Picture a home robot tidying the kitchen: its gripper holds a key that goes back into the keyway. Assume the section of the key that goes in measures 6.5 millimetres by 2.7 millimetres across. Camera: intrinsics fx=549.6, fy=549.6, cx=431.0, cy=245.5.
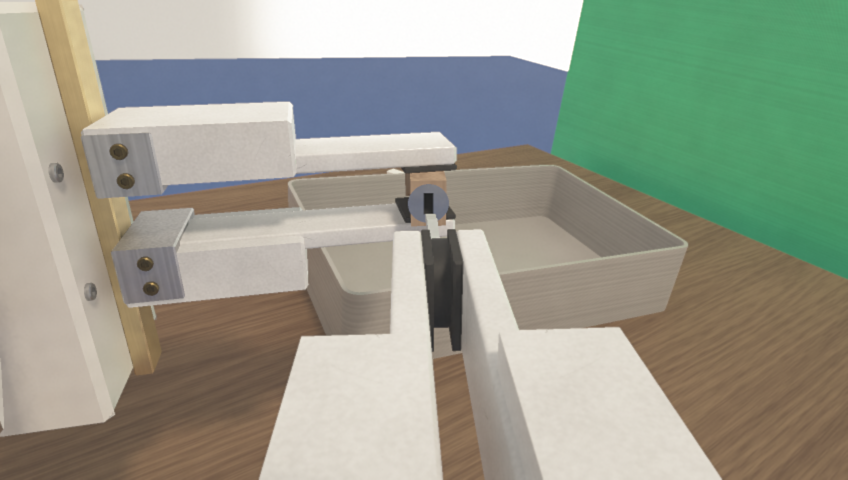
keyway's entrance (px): (428, 203)
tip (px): (430, 217)
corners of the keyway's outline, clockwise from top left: (423, 193), (433, 192), (433, 214), (423, 214)
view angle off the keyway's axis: 20 degrees
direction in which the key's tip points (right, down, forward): [-0.05, -0.40, 0.91]
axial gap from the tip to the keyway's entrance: 11 mm
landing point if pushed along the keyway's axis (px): (428, 203)
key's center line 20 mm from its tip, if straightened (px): (434, 245)
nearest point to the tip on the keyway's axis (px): (430, 217)
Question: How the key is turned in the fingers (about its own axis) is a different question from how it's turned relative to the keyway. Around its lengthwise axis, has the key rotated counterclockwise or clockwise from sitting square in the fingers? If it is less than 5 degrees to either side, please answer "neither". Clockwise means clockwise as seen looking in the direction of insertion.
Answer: neither
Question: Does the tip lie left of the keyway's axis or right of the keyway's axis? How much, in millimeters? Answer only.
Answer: 0 mm
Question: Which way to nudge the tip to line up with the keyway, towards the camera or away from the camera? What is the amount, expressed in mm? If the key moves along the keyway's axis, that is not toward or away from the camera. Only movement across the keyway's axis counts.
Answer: 0 mm
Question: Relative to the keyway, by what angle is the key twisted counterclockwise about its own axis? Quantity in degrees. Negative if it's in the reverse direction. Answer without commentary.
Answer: 0
